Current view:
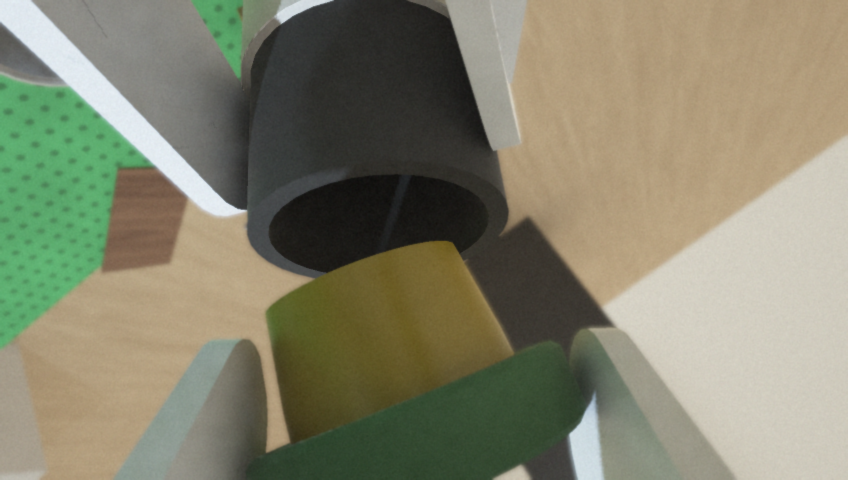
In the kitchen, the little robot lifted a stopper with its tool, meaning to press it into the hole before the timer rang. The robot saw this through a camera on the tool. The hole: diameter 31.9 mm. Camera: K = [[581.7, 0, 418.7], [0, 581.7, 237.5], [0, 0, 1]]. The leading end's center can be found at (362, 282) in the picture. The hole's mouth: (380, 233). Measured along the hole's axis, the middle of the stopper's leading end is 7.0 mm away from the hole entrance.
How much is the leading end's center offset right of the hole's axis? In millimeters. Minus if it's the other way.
-3
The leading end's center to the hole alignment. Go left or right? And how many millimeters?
3 mm right
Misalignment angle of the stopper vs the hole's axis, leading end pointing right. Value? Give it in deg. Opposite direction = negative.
-16
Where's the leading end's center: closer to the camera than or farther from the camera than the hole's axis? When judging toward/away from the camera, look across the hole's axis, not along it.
Farther
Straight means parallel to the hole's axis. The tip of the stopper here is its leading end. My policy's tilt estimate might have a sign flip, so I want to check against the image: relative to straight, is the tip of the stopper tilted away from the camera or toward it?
The tip is tilted toward the camera.
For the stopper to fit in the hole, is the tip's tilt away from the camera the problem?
No
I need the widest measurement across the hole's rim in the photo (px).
220
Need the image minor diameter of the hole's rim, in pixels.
100
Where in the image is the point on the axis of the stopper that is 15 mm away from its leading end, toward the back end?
(399, 383)
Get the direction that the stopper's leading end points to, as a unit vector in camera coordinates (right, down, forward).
[-0.36, -0.91, 0.22]
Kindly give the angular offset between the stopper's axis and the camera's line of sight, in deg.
79
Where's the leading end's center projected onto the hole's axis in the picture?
(384, 277)
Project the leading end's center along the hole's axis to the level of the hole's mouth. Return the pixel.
(359, 238)
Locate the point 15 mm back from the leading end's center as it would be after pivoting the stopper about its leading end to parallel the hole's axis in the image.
(369, 388)
